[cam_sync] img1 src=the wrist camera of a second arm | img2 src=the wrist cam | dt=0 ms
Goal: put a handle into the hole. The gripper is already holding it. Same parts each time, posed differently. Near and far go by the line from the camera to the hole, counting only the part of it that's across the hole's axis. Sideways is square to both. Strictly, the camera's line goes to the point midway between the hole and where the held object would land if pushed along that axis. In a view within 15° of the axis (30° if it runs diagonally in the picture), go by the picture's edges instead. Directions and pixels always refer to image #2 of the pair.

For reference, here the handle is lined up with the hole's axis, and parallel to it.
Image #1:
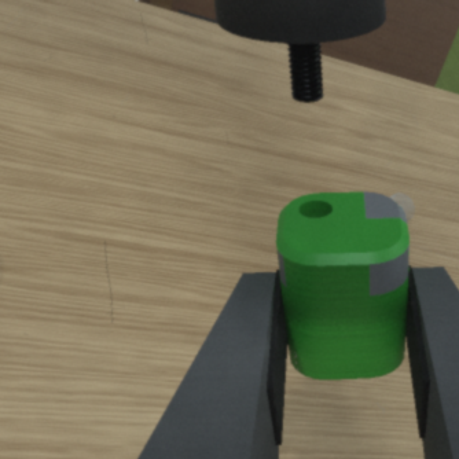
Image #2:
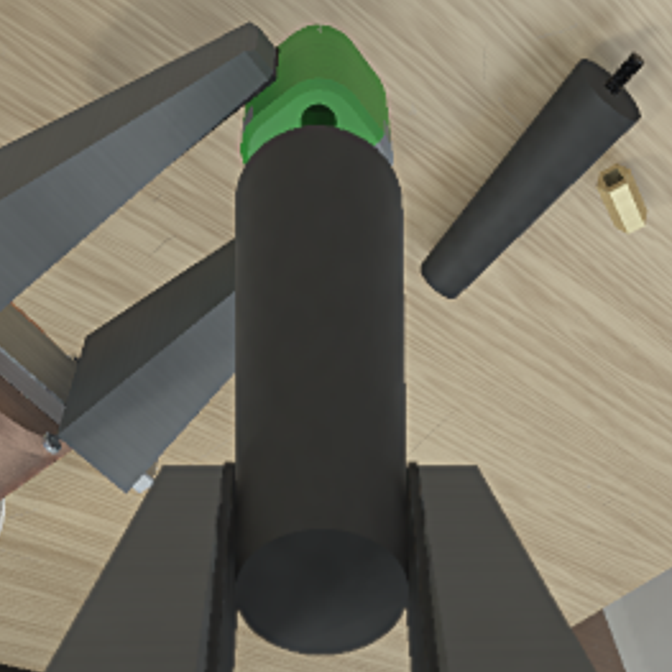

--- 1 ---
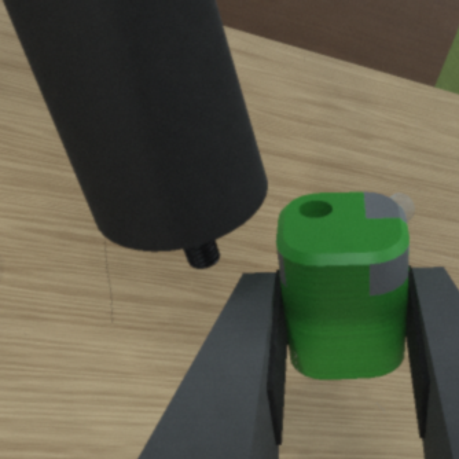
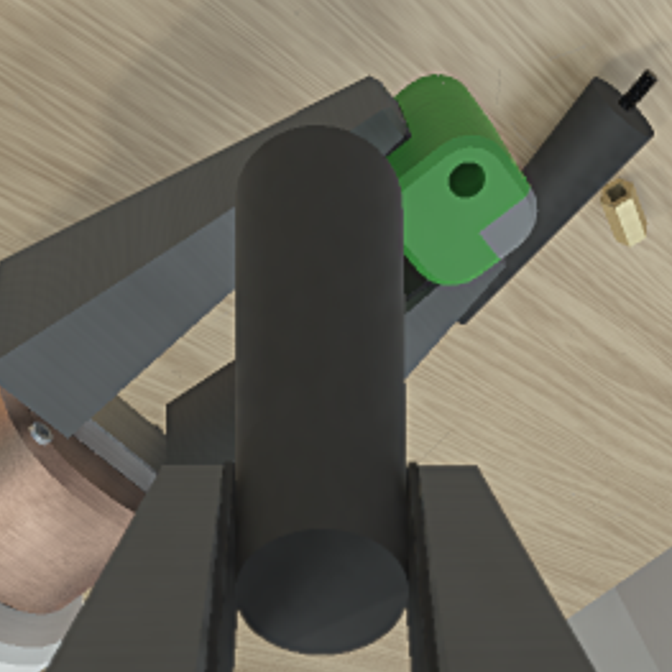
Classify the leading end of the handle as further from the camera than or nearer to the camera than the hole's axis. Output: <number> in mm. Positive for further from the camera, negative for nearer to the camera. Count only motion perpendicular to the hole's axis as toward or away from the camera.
-13.8

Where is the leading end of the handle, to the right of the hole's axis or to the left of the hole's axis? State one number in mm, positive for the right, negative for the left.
-24.2

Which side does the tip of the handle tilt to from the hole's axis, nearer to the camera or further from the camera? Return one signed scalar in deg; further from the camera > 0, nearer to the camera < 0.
2.8
